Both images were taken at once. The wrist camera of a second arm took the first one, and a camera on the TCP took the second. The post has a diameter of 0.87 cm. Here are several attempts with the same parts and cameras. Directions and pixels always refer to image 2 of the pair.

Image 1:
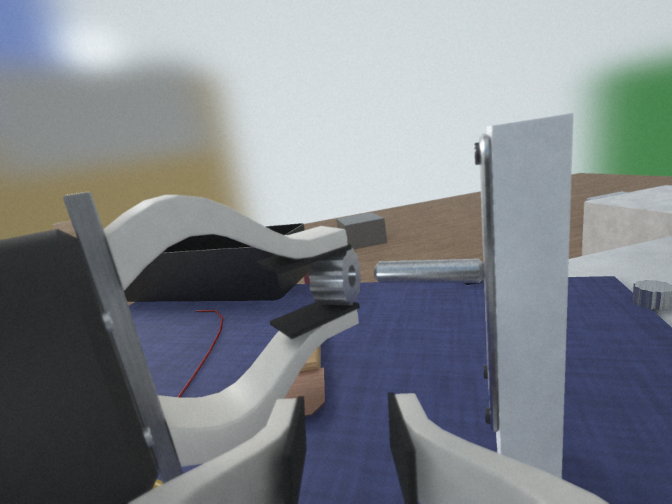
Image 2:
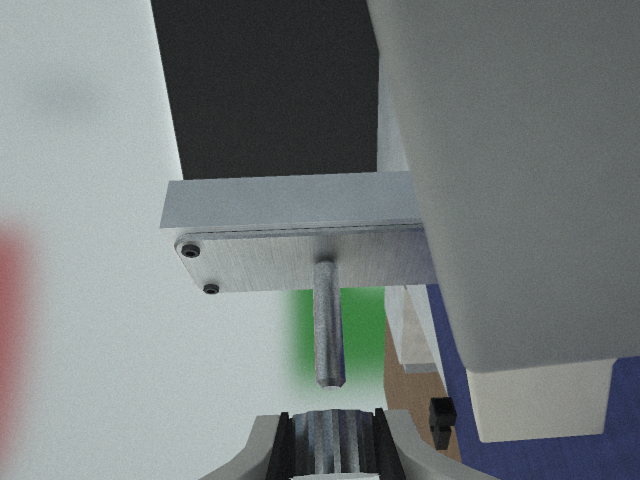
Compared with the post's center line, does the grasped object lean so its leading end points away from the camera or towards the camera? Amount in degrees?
0°
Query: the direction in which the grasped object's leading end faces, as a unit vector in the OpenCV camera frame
[-0.03, -0.84, 0.54]

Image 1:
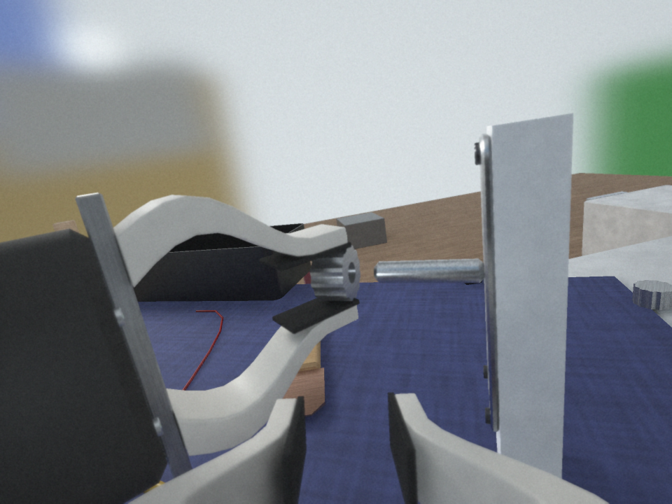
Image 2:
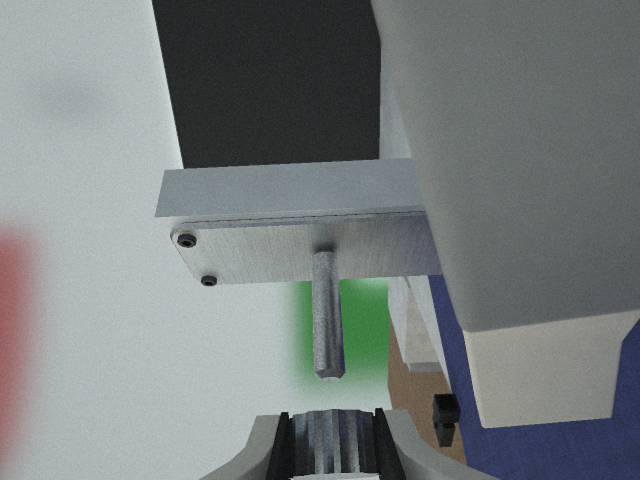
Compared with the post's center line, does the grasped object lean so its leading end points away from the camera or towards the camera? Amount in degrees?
0°
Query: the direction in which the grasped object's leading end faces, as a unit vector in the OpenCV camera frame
[-0.03, -0.84, 0.54]

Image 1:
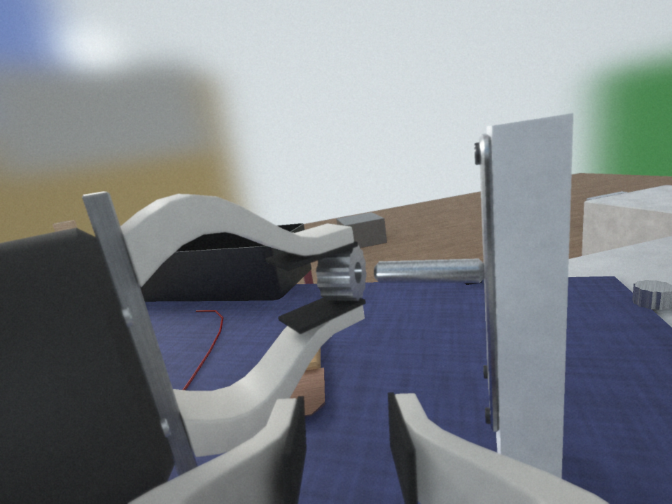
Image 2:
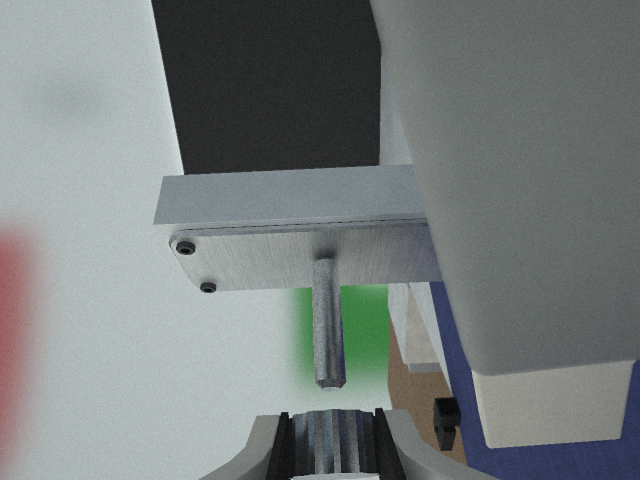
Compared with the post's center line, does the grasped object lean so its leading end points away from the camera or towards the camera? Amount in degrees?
0°
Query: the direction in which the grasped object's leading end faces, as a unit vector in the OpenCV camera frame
[-0.03, -0.84, 0.54]

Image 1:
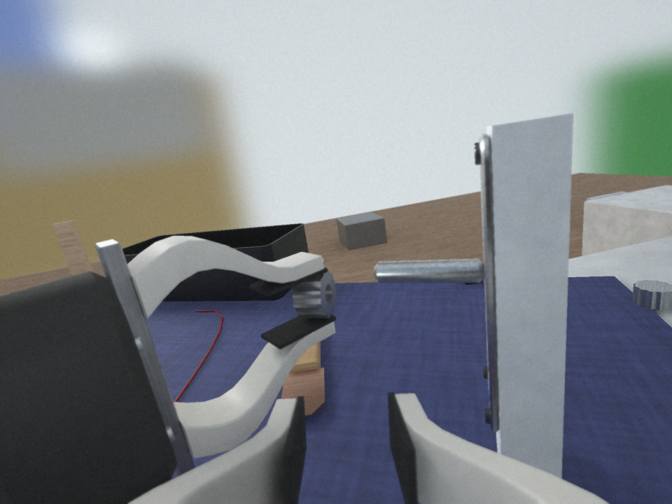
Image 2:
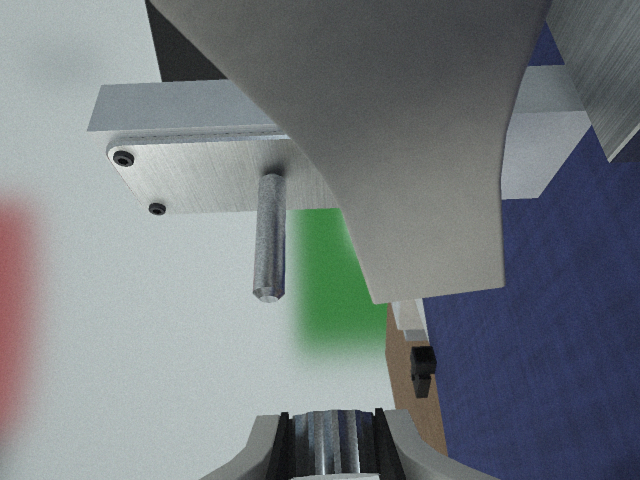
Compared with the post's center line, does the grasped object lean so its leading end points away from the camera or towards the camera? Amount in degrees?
3° away
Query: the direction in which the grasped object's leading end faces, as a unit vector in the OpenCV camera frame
[-0.04, -0.84, 0.53]

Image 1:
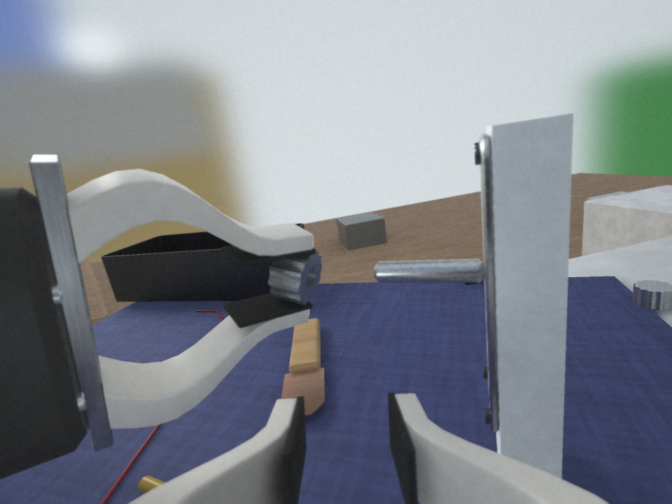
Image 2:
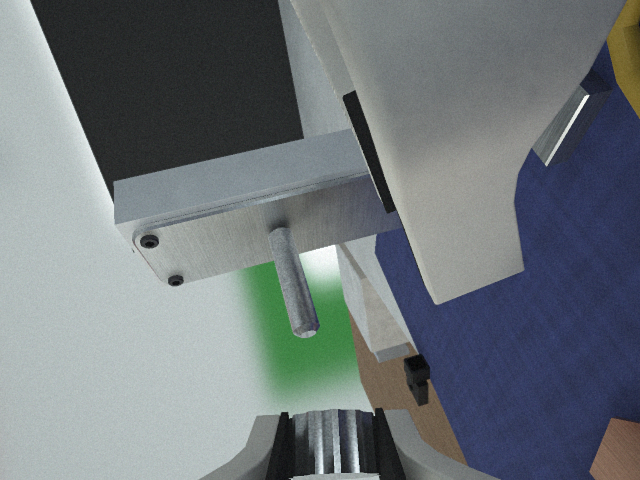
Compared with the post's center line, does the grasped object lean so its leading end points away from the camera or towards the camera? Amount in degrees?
0°
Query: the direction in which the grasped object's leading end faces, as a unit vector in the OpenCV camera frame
[-0.03, -0.84, 0.54]
